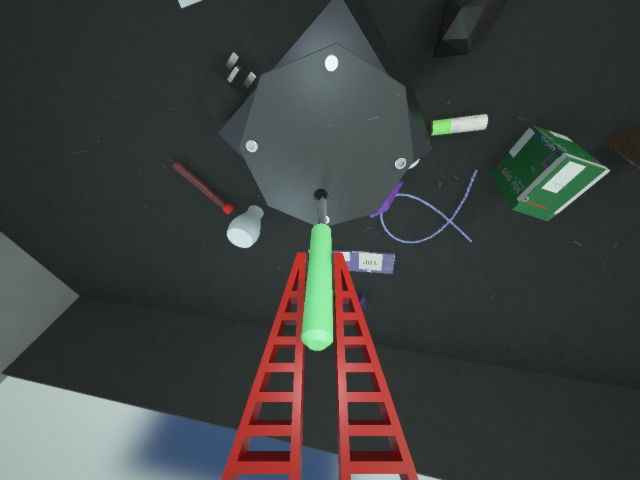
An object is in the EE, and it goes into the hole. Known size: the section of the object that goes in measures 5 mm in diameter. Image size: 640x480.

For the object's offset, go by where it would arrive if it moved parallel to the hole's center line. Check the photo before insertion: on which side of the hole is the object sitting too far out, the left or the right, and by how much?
The right, 1.2 mm

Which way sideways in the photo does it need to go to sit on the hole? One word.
left

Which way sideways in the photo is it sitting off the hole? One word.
right
